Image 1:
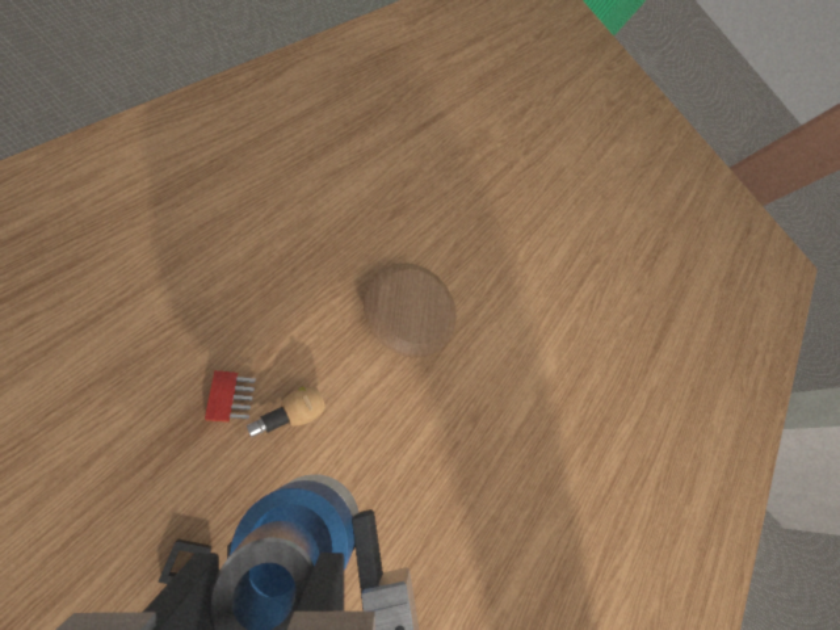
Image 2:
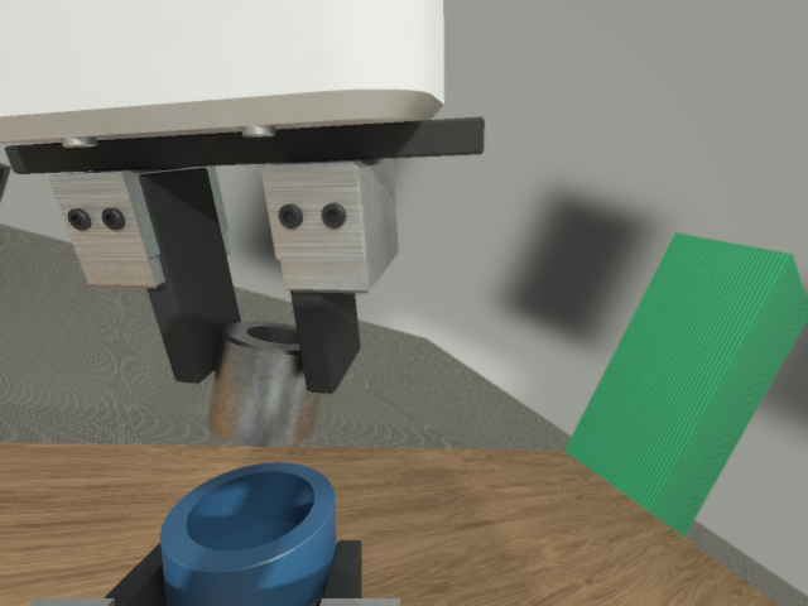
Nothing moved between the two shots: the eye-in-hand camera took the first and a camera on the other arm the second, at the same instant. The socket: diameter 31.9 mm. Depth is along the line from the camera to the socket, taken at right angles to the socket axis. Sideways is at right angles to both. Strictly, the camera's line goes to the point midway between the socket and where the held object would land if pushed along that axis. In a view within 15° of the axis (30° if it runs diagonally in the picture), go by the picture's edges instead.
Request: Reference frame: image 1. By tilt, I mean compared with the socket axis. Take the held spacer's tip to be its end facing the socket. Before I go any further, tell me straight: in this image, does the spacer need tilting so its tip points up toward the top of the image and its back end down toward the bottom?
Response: Yes
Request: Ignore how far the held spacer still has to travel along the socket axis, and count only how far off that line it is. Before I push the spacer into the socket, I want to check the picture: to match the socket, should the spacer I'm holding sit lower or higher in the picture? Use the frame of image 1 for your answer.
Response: lower
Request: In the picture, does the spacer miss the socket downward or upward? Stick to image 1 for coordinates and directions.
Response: It misses upward in the picture.
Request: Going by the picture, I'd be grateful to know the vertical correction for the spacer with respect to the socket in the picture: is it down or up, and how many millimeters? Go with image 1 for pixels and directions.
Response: Down, 2 mm
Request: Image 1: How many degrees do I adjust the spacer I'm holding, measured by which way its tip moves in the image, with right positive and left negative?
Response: 11°
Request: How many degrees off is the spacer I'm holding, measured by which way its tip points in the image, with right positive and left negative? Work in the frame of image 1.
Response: -11°
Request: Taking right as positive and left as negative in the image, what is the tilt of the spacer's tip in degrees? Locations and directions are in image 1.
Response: -11°
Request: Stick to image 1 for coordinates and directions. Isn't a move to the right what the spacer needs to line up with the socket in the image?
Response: No
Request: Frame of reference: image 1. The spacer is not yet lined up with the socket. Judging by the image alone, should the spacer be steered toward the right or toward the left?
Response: Toward the left
